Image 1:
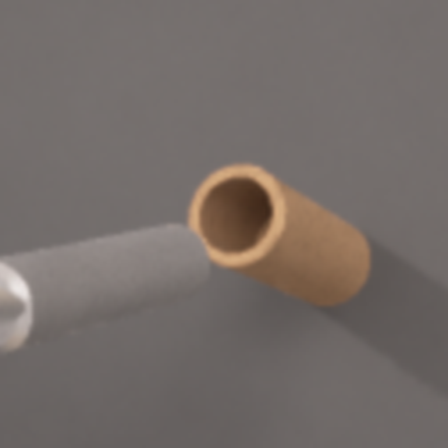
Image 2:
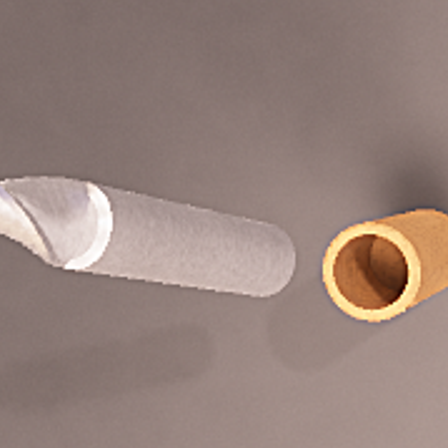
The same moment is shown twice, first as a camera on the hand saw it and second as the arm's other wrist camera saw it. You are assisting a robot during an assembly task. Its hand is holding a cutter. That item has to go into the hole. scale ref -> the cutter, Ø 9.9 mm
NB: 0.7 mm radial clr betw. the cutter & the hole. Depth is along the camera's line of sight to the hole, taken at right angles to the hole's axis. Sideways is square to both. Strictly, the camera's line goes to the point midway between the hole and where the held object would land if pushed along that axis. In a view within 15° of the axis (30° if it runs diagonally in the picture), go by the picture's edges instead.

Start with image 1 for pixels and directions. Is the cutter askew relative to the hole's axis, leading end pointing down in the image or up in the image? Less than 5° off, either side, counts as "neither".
Up
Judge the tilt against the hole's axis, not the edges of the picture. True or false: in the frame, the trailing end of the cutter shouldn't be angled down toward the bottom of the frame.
True
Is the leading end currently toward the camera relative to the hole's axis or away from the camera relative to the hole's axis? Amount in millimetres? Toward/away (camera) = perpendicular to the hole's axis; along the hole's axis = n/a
Toward, 4.7 mm
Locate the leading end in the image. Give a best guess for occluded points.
(178, 262)
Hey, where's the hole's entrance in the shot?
(235, 215)
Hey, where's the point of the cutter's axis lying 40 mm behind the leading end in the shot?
(5, 304)
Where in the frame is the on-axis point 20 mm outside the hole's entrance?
(179, 186)
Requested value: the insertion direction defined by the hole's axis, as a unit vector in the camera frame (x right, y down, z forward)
[0.49, 0.06, 0.87]
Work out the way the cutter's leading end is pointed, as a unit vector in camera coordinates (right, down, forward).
[0.55, -0.21, 0.81]
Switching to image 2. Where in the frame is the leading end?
(266, 260)
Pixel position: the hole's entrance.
(370, 272)
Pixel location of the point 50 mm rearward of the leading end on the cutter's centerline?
(32, 217)
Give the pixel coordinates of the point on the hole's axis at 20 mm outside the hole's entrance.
(336, 285)
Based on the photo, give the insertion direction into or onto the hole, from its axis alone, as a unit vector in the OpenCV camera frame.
[0.43, -0.03, 0.90]
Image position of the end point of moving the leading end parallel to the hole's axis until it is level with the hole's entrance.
(307, 249)
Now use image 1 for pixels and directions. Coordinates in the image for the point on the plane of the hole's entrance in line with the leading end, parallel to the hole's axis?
(235, 285)
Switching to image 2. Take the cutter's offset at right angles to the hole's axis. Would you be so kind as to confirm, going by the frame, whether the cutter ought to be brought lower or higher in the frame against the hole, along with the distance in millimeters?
Lower, 6.0 mm
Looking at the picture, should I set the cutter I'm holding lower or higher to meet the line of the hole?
lower
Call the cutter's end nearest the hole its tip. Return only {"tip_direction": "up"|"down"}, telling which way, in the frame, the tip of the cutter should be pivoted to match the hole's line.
{"tip_direction": "up"}
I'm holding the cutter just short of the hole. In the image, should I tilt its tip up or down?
Up
